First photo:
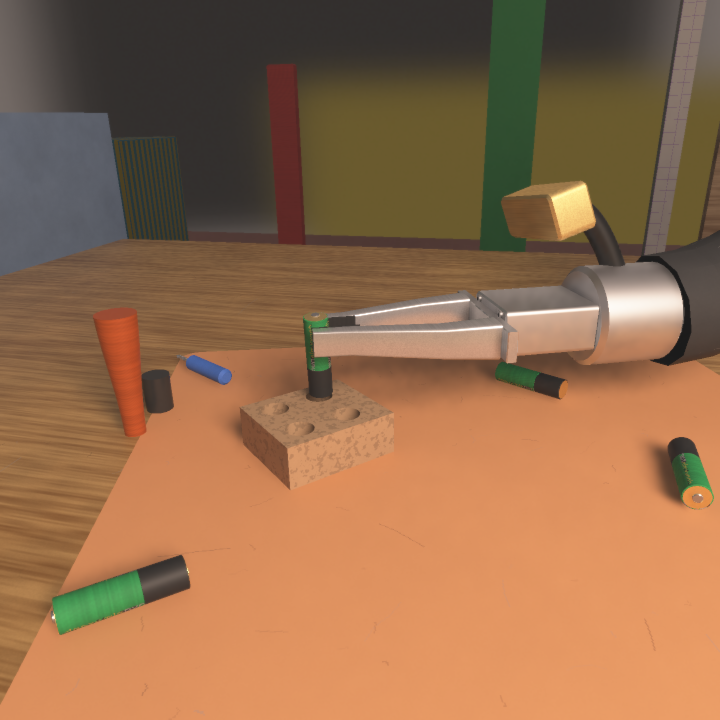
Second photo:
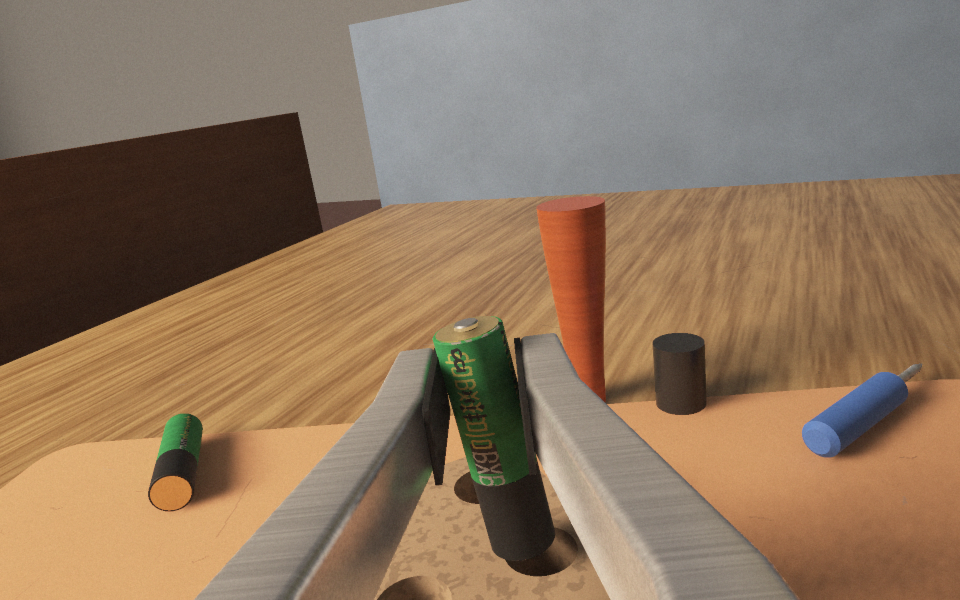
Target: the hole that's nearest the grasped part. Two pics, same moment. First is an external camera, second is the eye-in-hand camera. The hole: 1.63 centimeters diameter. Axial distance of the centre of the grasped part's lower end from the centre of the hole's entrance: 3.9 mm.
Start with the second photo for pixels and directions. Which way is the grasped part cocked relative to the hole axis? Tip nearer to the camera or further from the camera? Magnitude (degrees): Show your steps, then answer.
If it were straight, the grasped part would be seen about 52° from end-on
It's seen about 54° from end-on
Its tail end leans 54 - 52 = 2° further from the camera, so its tip points nearer to the camera
=> 2° nearer
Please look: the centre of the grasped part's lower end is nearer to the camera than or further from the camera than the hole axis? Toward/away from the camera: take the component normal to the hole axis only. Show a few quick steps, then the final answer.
The second photo: tip at (523, 539), hole at (540, 550)
The first photo: tip at (321, 392), hole at (319, 396)
Let g be the gap along the axis, d the offset away from the second photo's camera, and s the offset to the right in the second photo
s ≈ -3.4 mm
In the second photo it looks 2.4 mm out along the axis: 0.78 g + 0.63 d + 0.01 s = 2.4
In the first photo it looks 1.3 mm across the axis (right is positive): -0.99 d - 0.11 s = 1.3
Solving: g = 3.9 mm, d = -0.9 mm
=> Nearer
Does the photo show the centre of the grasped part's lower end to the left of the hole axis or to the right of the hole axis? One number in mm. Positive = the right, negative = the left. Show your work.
Tip at (523, 539), hole at (540, 550)
Gap along the axis ≈ 3.9 mm
Pushed straight in, it lands at (525, 554)
Its miss has a component of 15.5 px to the left
Scale that way ≈ 4.55 px/mm
Offset = 15.5 / 4.55 = 3.4 mm
=> -3.4
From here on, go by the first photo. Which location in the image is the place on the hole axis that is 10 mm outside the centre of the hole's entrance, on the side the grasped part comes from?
(318, 380)
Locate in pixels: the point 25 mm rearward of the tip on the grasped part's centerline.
(318, 355)
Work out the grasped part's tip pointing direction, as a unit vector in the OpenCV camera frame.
[0.03, 0.88, 0.47]
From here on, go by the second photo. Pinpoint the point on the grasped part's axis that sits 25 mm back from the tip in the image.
(496, 439)
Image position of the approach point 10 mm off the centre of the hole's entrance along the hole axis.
(535, 511)
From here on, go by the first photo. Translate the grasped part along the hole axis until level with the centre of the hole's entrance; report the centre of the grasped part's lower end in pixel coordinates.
(321, 398)
